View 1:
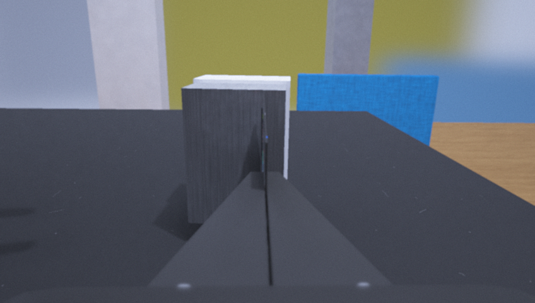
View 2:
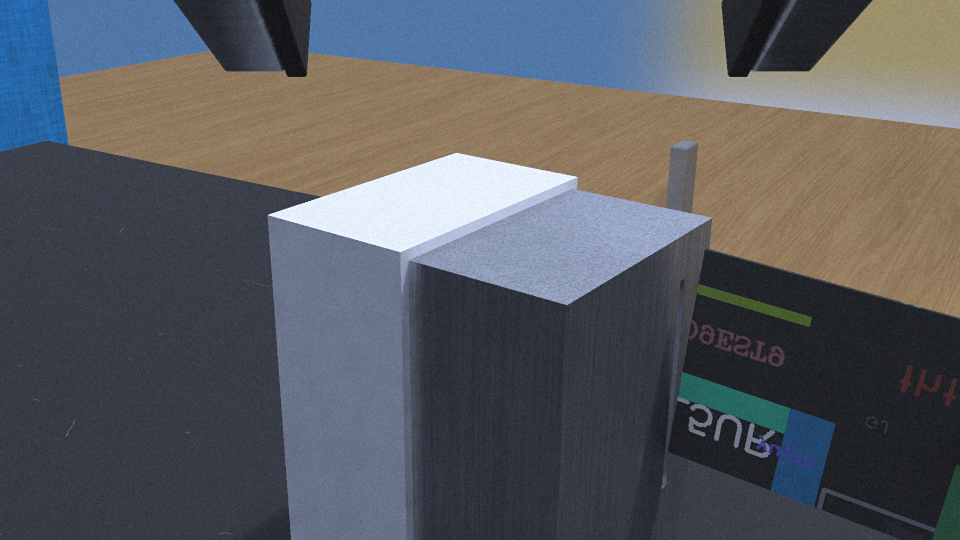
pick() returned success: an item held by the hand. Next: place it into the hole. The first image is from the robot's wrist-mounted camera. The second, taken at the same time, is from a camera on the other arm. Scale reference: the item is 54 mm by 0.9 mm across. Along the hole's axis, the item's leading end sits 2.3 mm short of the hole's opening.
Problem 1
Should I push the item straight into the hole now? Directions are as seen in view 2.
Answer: No. Swing the item's back end 6.6° closer to the camera, pivoting on its leading end. Shift the item 8.4 mm down in the image and 4.2 mm farther from the camera. Then slide it straight in.
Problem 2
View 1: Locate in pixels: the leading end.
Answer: [263, 137]
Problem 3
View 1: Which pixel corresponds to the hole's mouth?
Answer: [262, 151]
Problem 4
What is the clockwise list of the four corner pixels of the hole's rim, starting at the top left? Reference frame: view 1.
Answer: [261, 108], [265, 108], [264, 191], [260, 191]
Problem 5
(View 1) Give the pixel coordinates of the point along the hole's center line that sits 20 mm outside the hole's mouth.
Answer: [260, 160]
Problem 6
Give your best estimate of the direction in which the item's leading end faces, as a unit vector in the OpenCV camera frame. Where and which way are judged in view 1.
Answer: [-0.02, -0.35, 0.94]
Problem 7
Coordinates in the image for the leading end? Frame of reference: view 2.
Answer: [685, 354]
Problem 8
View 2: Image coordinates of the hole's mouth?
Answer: [672, 387]
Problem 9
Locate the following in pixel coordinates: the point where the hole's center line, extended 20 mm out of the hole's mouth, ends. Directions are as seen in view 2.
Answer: [752, 412]
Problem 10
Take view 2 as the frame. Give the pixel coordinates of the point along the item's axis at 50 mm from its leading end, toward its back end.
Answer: [908, 427]
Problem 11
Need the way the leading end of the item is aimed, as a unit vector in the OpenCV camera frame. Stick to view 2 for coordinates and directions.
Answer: [-0.85, -0.27, 0.45]
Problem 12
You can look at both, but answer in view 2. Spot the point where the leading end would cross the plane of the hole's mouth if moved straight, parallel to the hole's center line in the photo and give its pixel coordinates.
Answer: [676, 351]
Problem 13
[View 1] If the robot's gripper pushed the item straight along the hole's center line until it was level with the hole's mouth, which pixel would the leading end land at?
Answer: [263, 137]
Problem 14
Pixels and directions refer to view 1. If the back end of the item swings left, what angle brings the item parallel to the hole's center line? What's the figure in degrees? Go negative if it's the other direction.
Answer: 6.0
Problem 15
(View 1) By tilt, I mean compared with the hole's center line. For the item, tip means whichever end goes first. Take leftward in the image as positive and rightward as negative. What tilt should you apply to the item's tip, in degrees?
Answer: -6.0°
